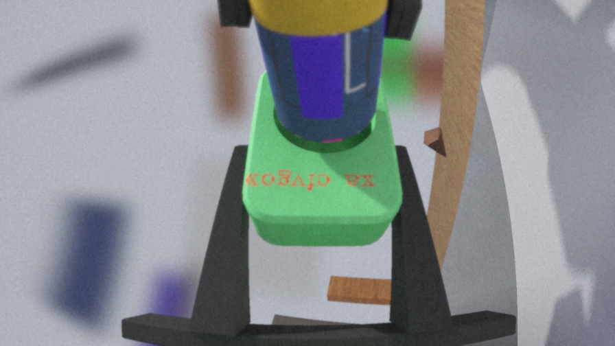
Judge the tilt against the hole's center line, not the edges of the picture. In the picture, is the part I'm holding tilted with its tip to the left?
No
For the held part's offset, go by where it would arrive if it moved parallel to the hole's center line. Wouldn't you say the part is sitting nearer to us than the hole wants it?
Yes
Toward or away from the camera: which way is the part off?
Toward the camera
